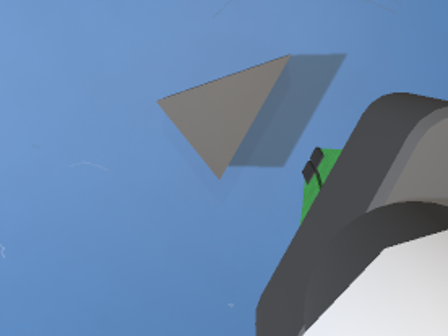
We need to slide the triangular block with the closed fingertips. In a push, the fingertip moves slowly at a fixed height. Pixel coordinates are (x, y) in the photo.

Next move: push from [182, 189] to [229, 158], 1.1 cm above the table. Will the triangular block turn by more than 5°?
Yes

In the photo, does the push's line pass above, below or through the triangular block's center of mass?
Below it

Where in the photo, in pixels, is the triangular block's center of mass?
[224, 108]

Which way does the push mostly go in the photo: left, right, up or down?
right
